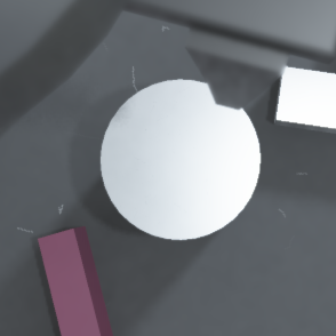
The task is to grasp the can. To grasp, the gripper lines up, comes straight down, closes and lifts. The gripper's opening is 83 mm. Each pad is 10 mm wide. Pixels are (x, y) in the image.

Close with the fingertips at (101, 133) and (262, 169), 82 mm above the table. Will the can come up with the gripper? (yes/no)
yes
